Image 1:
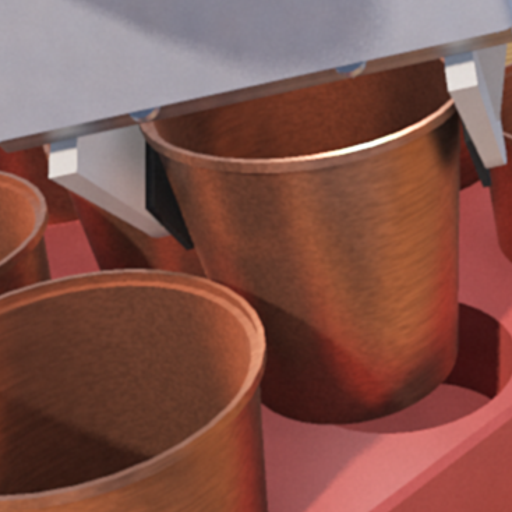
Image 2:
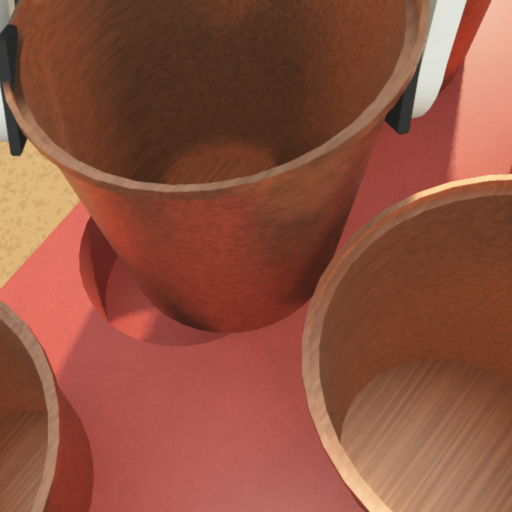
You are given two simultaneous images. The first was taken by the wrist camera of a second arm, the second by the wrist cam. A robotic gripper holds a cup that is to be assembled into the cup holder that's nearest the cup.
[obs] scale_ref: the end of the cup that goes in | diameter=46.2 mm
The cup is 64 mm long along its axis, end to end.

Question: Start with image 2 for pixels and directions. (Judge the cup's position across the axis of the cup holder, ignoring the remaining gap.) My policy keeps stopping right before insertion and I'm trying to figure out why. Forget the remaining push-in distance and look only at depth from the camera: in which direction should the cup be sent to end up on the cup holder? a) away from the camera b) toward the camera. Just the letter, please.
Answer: a
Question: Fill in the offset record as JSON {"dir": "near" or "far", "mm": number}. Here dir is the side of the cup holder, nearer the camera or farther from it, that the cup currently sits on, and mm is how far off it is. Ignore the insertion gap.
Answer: {"dir": "near", "mm": 2.4}
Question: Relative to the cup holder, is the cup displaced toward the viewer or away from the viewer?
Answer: Toward the viewer
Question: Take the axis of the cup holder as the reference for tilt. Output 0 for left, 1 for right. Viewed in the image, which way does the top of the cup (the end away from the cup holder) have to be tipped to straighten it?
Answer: 0
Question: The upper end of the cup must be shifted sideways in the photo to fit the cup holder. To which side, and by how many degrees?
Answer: Left, 2°
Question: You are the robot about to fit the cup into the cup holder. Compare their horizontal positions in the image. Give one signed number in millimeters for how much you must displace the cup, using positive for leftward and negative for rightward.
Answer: +10.6 mm
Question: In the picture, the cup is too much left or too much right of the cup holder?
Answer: Too much right
